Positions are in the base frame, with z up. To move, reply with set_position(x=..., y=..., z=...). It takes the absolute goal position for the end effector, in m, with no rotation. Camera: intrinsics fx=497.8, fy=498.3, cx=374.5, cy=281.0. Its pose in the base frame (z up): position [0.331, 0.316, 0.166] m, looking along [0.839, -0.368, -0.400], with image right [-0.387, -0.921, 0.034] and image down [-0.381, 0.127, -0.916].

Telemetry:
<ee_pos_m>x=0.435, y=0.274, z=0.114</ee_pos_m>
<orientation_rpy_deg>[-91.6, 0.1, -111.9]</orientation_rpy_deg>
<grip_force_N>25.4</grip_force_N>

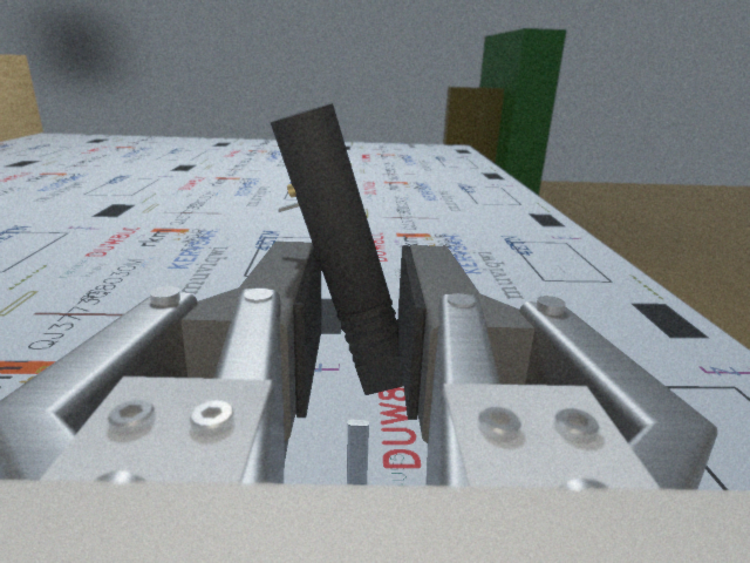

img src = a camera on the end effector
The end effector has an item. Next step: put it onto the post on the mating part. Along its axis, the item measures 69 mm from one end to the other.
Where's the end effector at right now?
x=0.435, y=0.274, z=0.114
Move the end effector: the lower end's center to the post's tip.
set_position(x=0.437, y=0.281, z=0.101)
